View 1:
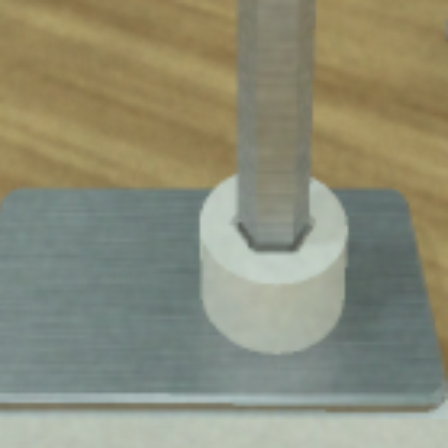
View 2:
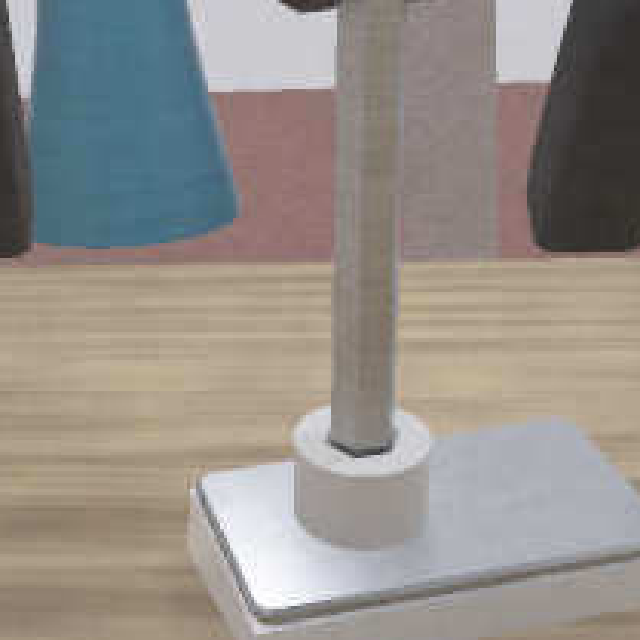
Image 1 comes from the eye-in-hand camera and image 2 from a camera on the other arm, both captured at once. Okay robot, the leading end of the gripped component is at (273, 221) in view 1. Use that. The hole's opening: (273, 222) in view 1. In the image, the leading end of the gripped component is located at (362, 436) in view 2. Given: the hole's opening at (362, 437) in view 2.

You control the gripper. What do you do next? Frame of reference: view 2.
It's lined up and straight, so push it straight in.
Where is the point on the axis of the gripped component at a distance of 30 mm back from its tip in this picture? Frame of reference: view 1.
(275, 33)
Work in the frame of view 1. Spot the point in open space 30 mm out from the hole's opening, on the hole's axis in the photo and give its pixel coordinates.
(275, 34)
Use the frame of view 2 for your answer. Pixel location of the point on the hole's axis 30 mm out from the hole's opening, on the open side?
(366, 245)
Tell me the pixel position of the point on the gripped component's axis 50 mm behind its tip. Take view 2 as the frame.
(370, 102)
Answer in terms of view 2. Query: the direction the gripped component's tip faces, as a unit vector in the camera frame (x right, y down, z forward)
[0.03, 0.90, 0.43]
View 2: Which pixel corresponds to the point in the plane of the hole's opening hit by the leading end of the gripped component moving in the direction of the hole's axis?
(362, 437)
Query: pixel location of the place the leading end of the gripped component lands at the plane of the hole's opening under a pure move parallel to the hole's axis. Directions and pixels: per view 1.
(273, 222)
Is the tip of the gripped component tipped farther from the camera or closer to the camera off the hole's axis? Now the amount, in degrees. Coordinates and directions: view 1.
0°
